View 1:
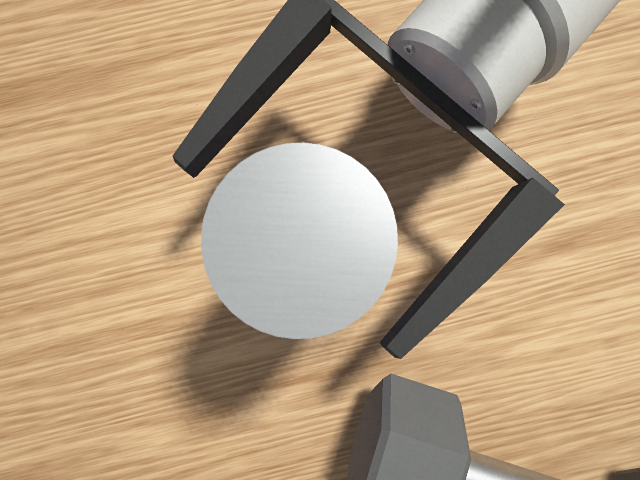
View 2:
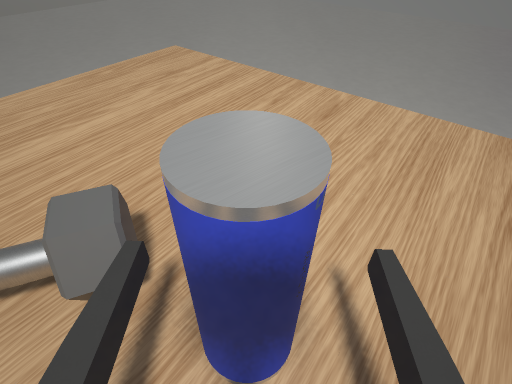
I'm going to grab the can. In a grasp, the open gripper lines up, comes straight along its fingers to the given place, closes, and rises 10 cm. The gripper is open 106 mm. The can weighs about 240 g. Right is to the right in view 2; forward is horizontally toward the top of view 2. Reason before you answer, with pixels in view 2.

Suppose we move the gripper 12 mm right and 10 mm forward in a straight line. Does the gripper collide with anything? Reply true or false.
Path of the gripper's tip: (258, 253) to (282, 238)
Height above the table: 70 mm to 70 mm
Nothing is in the way.
Answer: false
